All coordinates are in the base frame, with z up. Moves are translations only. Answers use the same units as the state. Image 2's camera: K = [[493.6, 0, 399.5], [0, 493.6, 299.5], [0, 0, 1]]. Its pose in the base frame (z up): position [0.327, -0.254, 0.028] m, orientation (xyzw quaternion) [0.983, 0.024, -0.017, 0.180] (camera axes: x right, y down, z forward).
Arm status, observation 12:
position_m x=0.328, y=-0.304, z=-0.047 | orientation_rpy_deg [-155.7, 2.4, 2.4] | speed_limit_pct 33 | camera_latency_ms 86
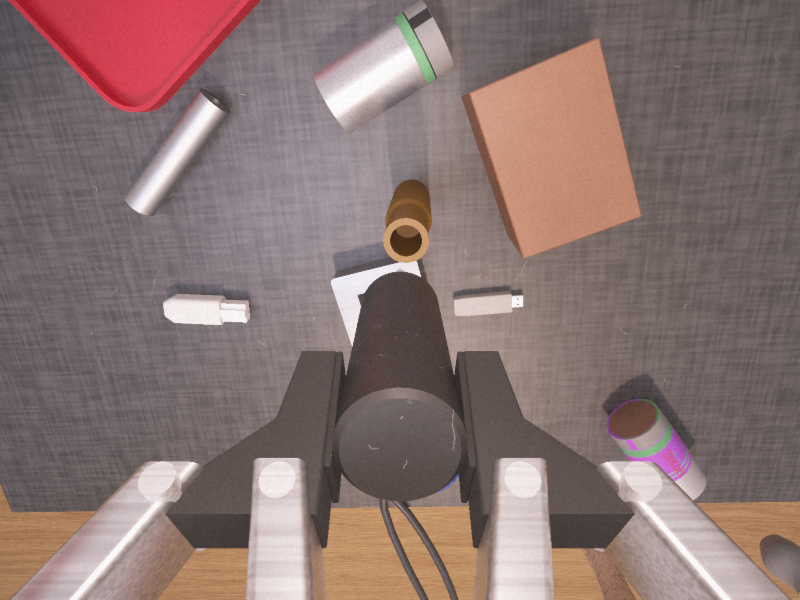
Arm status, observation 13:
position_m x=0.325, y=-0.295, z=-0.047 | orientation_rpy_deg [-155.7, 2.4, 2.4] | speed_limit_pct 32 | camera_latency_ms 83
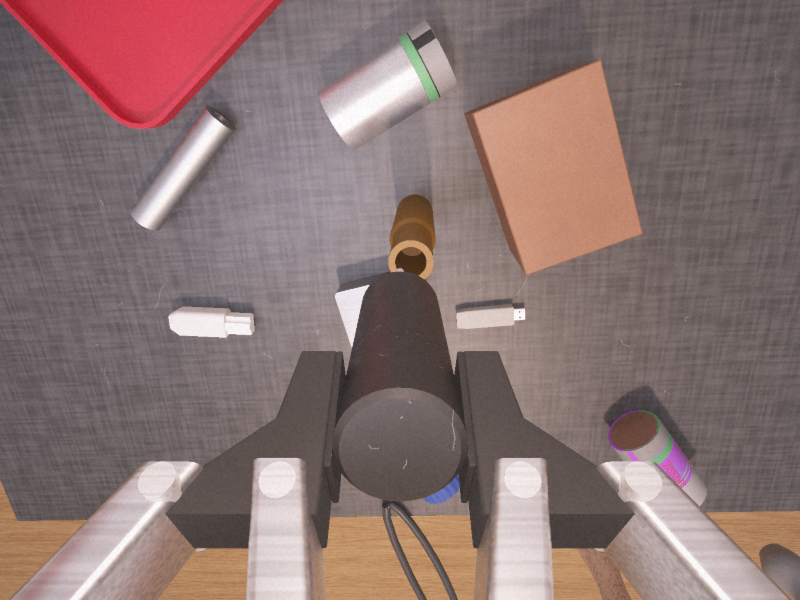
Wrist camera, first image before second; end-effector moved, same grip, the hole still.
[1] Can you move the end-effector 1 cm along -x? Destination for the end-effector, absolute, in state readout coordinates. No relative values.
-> x=0.315, y=-0.295, z=-0.047
